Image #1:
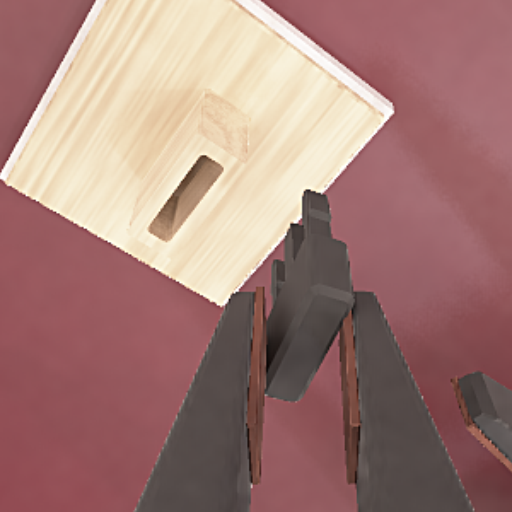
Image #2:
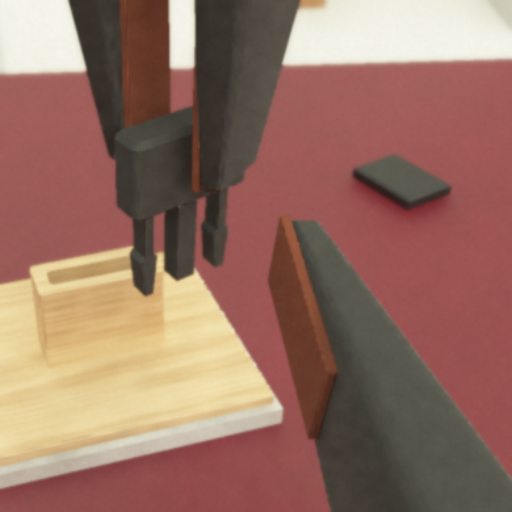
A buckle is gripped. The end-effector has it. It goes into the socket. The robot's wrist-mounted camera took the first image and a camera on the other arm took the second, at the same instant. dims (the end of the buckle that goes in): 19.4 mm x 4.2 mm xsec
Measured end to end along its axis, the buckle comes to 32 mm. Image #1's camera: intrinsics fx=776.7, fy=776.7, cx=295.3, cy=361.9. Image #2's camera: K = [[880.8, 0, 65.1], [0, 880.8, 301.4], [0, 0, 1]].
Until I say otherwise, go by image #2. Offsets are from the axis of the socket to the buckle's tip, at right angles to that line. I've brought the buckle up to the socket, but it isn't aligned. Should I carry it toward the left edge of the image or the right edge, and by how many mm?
The left edge, 15.9 mm

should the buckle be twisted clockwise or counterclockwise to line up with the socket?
clockwise

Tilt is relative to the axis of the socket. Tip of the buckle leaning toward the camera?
No

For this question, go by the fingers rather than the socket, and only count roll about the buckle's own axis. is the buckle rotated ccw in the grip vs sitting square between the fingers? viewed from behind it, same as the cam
no

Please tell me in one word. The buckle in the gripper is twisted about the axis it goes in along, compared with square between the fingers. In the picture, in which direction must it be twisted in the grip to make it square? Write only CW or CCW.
CCW

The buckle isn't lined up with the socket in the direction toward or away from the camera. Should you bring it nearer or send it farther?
Farther

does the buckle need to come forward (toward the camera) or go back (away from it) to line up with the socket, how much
back, 14.1 mm

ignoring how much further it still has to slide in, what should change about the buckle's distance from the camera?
make it farther
